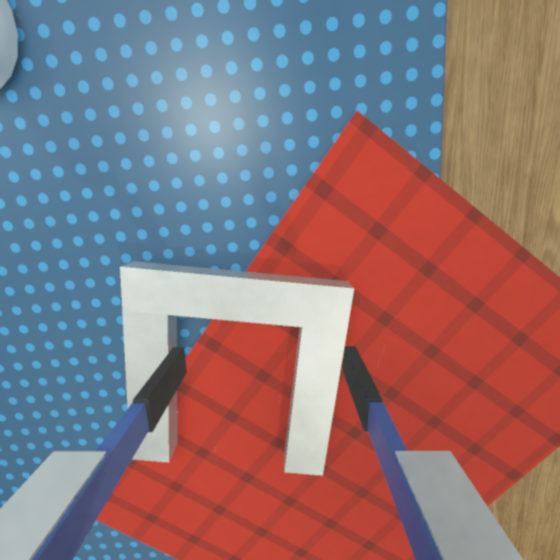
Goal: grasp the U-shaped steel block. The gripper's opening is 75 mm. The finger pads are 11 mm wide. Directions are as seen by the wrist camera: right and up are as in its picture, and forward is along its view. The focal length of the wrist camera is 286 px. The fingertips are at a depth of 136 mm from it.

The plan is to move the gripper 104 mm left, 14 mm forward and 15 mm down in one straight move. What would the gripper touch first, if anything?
Nothing

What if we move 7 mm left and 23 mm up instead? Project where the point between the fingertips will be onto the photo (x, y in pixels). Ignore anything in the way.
(249, 310)

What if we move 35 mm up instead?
(264, 285)
